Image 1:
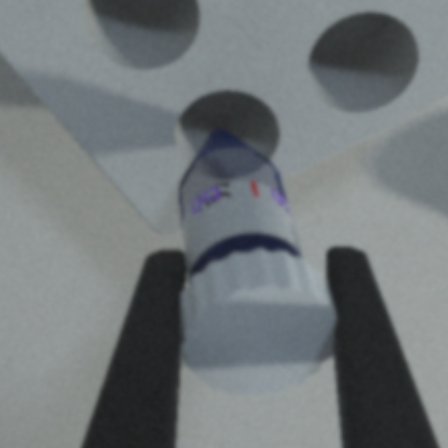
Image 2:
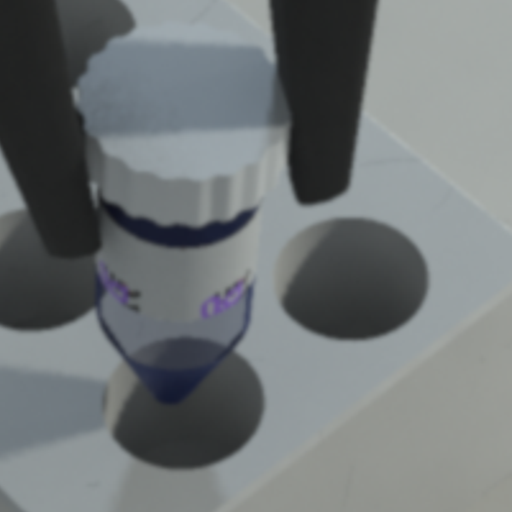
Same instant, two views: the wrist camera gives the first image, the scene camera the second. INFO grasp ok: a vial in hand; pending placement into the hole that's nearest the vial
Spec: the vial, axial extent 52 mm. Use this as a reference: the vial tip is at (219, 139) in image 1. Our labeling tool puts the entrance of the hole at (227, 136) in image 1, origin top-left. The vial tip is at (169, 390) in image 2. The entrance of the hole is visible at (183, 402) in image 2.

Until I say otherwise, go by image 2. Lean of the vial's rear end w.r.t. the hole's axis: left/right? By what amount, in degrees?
4° right
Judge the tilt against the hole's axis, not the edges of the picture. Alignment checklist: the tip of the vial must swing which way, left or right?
right
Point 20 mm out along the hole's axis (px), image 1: (232, 202)
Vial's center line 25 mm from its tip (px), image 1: (236, 224)
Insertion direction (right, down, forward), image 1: [-0.05, -0.68, 0.73]
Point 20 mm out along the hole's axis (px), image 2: (176, 303)
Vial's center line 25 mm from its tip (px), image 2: (176, 260)
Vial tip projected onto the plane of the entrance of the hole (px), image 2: (170, 399)
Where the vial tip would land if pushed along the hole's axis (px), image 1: (219, 133)
